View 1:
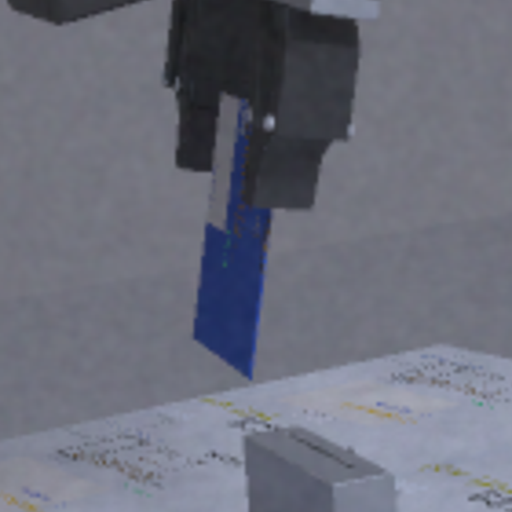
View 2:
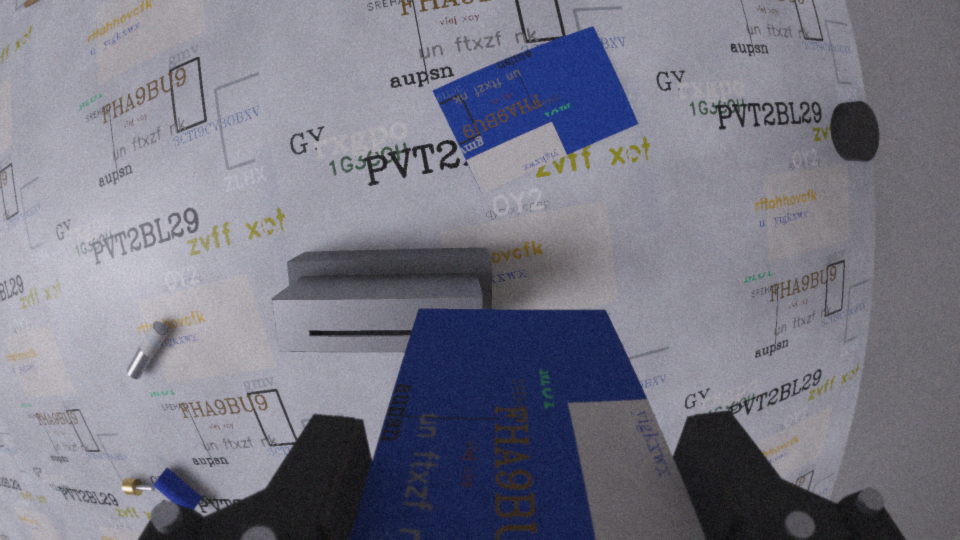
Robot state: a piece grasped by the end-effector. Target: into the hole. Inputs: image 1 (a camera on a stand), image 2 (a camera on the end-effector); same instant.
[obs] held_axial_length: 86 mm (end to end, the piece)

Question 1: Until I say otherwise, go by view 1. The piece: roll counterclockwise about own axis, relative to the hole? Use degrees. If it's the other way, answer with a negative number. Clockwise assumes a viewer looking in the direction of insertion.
0
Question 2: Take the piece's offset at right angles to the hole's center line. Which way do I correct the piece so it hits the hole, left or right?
right
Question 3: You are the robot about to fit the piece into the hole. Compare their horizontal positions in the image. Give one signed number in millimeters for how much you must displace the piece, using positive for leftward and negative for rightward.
-29 mm
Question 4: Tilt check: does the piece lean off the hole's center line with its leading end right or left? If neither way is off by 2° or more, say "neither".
Left
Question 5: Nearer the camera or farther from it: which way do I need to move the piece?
Nearer the camera.
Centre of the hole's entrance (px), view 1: (319, 449)
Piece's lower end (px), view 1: (221, 358)
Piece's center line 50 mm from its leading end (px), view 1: (238, 212)
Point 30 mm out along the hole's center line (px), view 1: (311, 359)
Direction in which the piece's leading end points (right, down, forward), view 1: [-0.16, 0.96, 0.21]
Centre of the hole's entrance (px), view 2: (383, 333)
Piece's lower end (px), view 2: (513, 310)
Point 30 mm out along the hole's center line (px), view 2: (369, 369)
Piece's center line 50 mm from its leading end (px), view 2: (523, 434)
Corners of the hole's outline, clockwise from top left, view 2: (310, 331), (460, 329), (460, 334), (311, 335)
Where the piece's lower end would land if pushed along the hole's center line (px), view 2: (502, 287)
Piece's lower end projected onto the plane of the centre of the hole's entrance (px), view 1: (227, 432)
